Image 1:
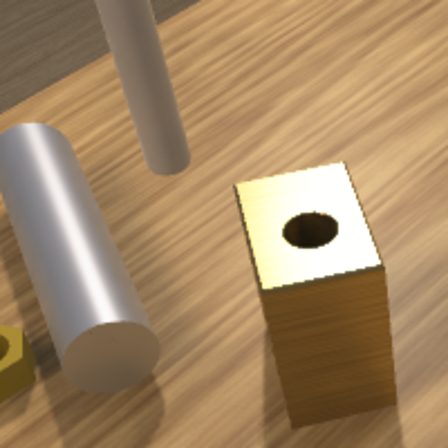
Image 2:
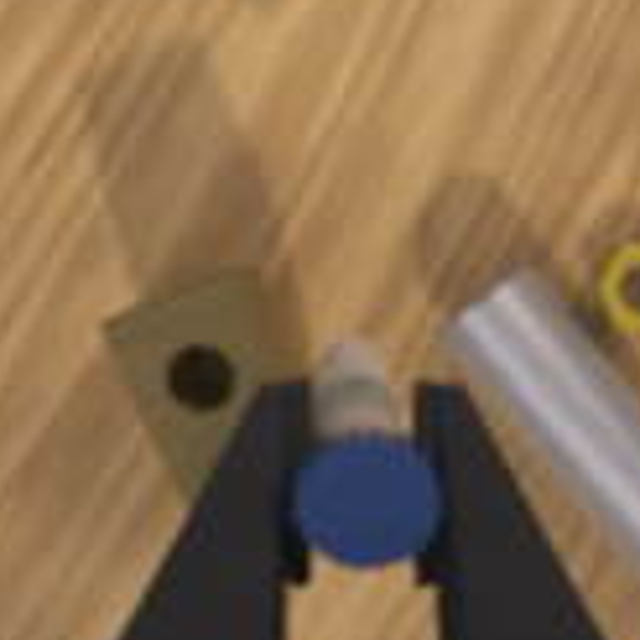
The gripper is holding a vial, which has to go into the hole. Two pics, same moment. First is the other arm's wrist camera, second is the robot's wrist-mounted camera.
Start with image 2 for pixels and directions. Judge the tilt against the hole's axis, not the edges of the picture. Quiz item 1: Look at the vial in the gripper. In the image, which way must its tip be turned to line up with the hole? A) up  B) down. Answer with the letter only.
B

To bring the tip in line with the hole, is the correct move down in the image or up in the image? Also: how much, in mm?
Down, 4.5 mm

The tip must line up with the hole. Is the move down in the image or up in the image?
Down

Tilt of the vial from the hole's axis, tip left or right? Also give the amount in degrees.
Left, 1°

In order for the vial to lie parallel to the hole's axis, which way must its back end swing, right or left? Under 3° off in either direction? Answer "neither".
neither

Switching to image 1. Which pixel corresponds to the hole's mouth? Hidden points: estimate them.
(310, 229)

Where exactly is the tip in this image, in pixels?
(169, 163)

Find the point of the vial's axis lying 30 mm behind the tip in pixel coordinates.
(123, 4)

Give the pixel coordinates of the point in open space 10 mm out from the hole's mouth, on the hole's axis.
(304, 189)

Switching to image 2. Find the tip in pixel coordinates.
(351, 363)

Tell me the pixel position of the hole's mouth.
(200, 378)

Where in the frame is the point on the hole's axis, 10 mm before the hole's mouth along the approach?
(191, 384)

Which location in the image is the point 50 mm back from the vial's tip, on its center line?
(357, 418)

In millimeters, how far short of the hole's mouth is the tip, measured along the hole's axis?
16.8 mm

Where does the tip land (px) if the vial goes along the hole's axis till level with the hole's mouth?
(352, 354)

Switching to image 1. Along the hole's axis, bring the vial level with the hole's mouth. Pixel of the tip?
(190, 234)
